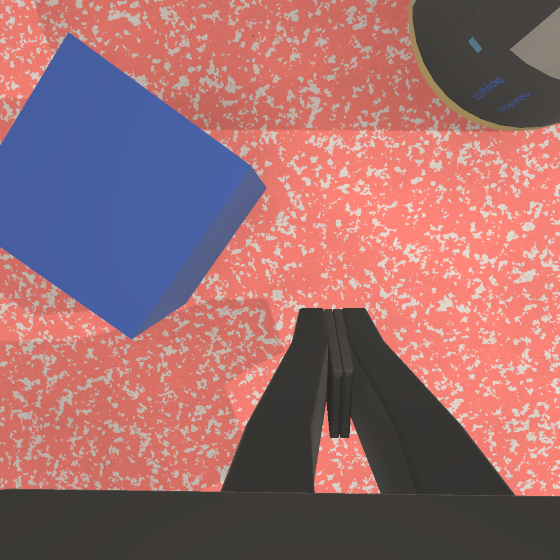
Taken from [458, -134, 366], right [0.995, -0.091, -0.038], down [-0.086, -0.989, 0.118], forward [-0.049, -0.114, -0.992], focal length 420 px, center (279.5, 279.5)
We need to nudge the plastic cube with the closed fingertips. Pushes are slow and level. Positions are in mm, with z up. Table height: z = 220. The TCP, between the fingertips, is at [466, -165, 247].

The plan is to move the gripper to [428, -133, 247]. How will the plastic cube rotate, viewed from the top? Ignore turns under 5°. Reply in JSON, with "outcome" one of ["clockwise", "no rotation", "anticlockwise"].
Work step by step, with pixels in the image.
The push goes from [331, 338] to [189, 236].
In the image, it goes mostly left.
The center of mass is at [140, 199].
The push's line passes through the center of mass.
Pushing left, through the center of mass, slides it with almost no turn.
Answer: {"outcome": "no rotation"}

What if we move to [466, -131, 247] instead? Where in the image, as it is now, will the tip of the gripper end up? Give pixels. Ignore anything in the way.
[322, 217]

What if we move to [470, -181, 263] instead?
[358, 413]

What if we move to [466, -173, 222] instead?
[327, 340]

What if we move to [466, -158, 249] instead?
[330, 314]

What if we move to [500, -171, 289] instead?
[533, 412]

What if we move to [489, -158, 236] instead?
[401, 300]
